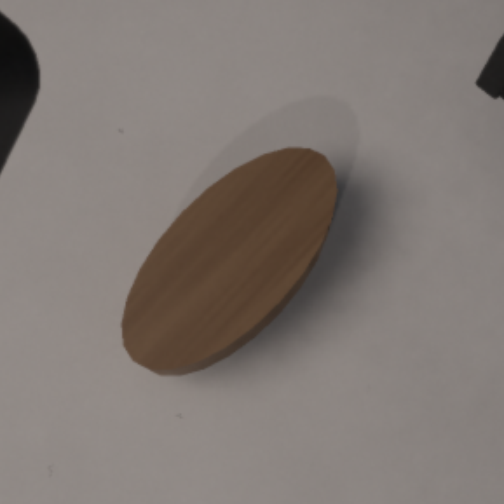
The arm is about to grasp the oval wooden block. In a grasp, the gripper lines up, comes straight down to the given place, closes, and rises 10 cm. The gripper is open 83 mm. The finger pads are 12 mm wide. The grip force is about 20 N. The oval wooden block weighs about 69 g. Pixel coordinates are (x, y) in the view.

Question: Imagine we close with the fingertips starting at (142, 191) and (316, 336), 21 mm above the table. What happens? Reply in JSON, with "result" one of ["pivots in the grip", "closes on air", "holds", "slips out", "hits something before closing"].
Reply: {"result": "holds"}
